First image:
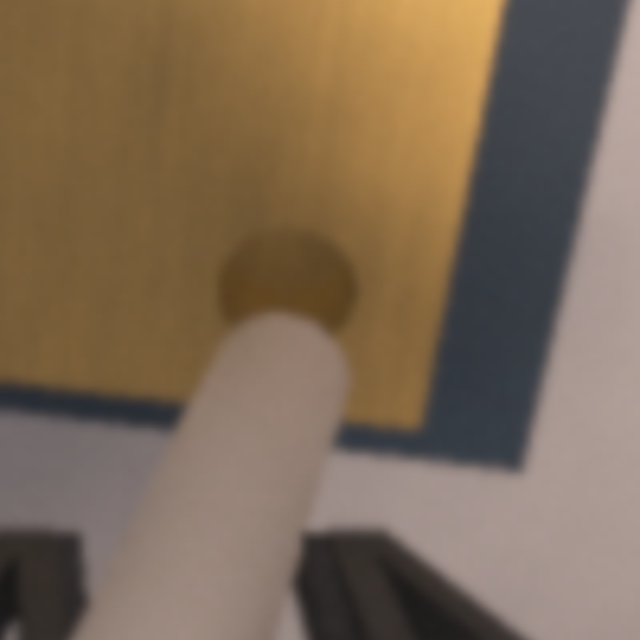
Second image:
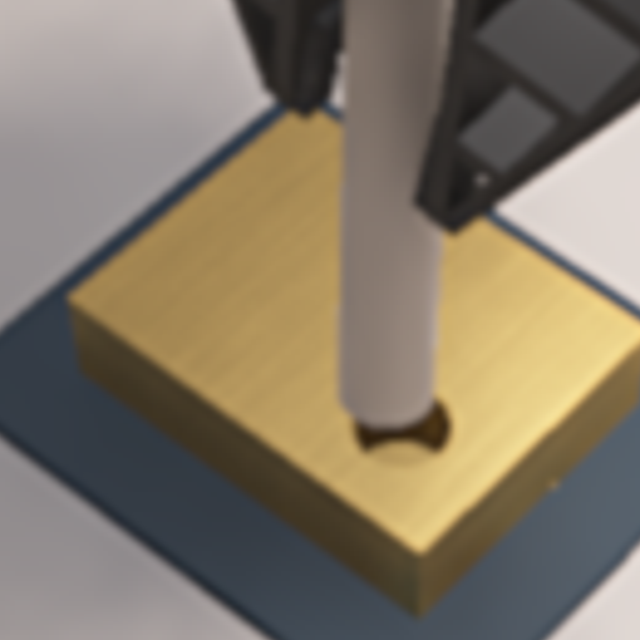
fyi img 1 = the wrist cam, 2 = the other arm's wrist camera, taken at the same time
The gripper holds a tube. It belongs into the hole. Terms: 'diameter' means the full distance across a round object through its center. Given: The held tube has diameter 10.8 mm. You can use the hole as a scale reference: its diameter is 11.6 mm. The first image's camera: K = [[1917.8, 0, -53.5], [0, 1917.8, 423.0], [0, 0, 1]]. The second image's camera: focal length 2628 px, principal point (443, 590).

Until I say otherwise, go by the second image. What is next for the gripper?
Tilt the tube's back end 12° toward the camera, pivoting on its tip. Move the tube 2.0 mm right and 2.4 mm away from the camera. Then guide it straight in.
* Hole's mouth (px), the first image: (286, 291)
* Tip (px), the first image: (279, 379)
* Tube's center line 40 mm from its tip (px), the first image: (197, 587)
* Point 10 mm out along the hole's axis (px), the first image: (283, 348)
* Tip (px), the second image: (385, 394)
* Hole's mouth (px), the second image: (402, 426)
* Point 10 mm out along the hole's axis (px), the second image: (403, 373)
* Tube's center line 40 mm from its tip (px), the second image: (396, 92)
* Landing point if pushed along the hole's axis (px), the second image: (384, 443)
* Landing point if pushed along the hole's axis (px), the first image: (282, 324)
